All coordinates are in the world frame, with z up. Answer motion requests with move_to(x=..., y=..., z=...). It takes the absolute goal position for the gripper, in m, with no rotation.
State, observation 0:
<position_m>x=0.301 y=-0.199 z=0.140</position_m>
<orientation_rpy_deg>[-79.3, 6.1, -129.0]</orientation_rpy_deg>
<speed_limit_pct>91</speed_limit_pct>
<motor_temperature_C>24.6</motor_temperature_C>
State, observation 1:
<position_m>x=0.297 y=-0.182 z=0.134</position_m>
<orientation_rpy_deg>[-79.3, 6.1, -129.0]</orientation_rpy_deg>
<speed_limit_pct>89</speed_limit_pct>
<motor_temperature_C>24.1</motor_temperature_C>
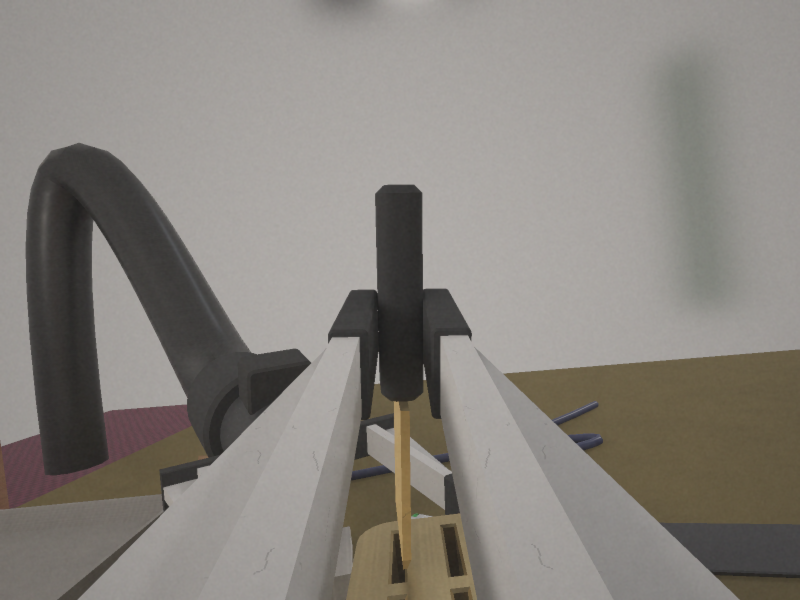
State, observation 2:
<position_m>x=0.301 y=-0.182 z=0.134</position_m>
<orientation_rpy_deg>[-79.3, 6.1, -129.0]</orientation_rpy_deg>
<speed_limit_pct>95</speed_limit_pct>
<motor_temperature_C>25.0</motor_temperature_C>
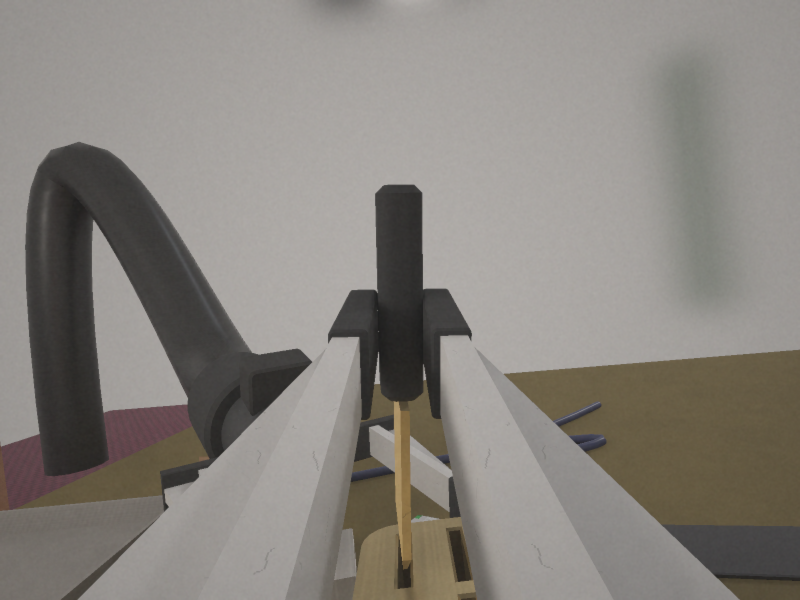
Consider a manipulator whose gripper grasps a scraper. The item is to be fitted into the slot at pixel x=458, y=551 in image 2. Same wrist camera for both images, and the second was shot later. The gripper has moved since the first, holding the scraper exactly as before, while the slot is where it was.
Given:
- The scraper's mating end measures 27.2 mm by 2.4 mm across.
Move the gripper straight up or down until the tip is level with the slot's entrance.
move_to(x=0.301, y=-0.182, z=0.132)
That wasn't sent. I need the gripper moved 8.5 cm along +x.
move_to(x=0.386, y=-0.182, z=0.134)
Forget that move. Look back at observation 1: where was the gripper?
x=0.297 y=-0.182 z=0.134
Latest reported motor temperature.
25.0 C
